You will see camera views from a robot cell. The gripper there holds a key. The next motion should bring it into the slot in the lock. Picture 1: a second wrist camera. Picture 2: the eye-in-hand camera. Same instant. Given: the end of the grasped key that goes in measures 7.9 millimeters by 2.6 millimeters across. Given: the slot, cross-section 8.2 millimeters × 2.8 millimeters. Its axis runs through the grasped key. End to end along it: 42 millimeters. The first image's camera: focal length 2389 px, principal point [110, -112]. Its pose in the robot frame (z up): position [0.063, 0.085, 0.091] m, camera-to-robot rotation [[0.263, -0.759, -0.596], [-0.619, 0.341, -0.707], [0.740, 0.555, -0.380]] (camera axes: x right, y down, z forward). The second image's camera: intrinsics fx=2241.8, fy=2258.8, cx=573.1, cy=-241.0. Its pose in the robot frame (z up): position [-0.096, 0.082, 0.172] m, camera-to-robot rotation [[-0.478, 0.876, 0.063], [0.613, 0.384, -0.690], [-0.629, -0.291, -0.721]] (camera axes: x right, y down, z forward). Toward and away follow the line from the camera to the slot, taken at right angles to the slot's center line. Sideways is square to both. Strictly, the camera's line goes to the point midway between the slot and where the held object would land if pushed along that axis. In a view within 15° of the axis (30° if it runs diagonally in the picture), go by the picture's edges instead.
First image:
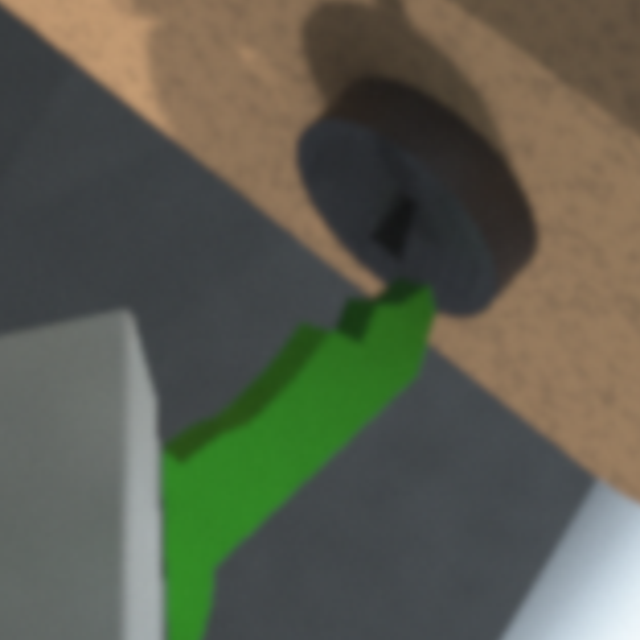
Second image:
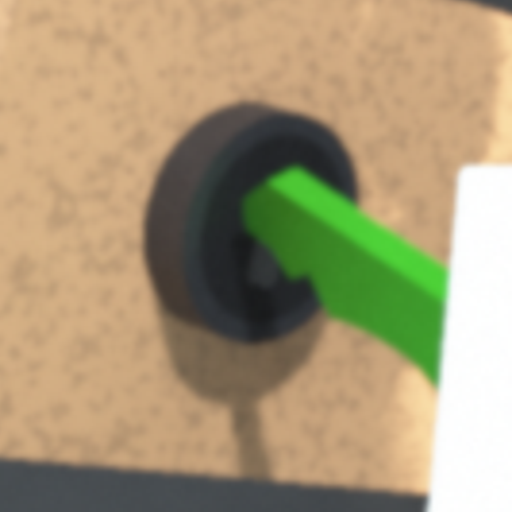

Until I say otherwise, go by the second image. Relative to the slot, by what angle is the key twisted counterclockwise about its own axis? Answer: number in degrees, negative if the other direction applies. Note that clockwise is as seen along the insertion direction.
33

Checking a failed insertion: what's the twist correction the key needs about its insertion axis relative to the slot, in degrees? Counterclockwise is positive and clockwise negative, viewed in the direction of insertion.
-33°

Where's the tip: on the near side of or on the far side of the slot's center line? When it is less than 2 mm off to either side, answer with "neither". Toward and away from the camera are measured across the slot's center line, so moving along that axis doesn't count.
Near side

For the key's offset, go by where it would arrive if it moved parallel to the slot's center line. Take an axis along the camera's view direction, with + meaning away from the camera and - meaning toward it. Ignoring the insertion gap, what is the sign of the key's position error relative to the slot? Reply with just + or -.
-

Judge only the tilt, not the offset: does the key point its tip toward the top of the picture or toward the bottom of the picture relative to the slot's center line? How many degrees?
12° up
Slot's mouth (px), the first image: [393, 220]
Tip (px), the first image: [417, 296]
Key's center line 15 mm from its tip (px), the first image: [276, 423]
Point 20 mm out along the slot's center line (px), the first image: [198, 424]
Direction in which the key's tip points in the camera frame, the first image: [0.67, -0.43, 0.61]
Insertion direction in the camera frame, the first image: [0.67, -0.58, 0.47]
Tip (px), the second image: [259, 206]
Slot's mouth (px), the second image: [274, 228]
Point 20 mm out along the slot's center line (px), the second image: [466, 289]
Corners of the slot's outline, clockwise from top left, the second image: [275, 169], [303, 176], [273, 286], [245, 281]
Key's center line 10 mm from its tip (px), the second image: [345, 265]
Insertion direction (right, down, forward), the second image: [-0.74, -0.07, 0.67]
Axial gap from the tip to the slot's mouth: 2.6 mm
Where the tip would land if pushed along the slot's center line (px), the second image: [236, 199]
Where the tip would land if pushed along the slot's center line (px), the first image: [441, 270]
